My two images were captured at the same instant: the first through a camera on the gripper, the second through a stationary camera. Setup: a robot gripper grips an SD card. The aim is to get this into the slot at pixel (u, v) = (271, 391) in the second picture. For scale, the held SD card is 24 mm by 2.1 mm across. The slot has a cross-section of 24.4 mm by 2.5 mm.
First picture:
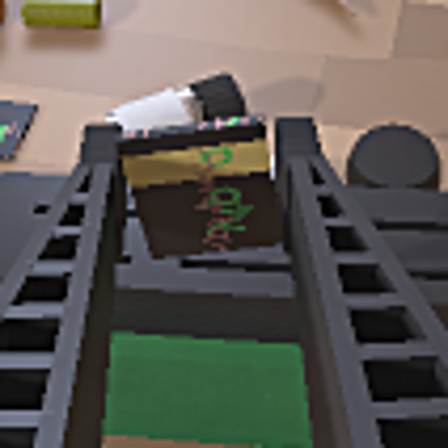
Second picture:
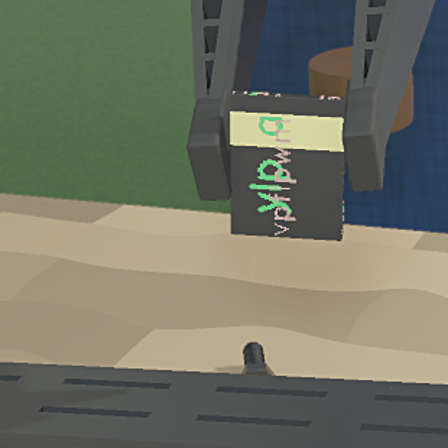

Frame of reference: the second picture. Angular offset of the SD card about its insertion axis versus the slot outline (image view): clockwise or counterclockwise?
counterclockwise
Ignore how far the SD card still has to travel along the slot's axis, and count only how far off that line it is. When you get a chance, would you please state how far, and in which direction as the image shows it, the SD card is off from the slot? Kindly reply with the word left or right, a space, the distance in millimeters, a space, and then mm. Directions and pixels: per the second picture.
right 6 mm
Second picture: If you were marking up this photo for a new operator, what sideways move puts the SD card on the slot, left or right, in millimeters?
Left, 6 mm
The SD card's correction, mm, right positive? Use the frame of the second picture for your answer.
-6 mm
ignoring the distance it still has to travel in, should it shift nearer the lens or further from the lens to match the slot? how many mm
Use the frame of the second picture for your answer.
nearer the lens, 16 mm
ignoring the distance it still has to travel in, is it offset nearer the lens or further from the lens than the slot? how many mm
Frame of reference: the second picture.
further from the lens, 16 mm
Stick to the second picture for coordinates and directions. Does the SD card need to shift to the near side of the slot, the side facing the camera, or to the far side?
near
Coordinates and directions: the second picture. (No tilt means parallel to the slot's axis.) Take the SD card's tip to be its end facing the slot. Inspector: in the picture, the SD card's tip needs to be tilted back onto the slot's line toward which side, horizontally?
Right
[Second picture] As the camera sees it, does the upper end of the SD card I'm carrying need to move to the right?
No
